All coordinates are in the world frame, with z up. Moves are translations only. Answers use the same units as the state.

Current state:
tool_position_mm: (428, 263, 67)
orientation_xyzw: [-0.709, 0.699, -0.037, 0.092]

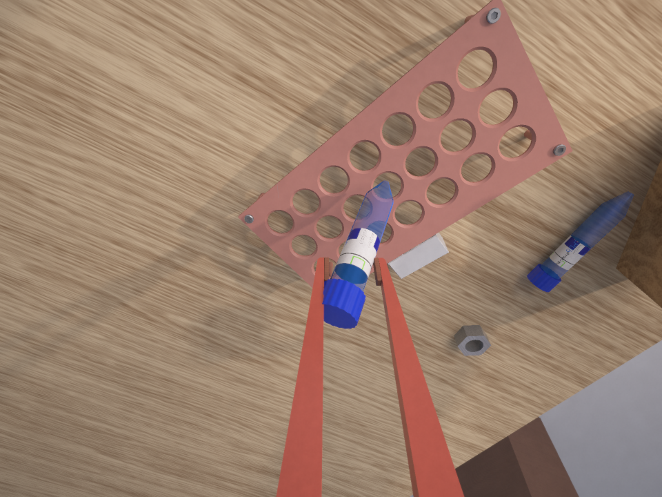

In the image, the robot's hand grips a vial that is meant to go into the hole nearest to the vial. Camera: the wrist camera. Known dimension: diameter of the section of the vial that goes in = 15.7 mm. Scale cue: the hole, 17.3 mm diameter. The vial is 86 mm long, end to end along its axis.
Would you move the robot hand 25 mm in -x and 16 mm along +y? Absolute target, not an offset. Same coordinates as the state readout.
(403, 279, 67)
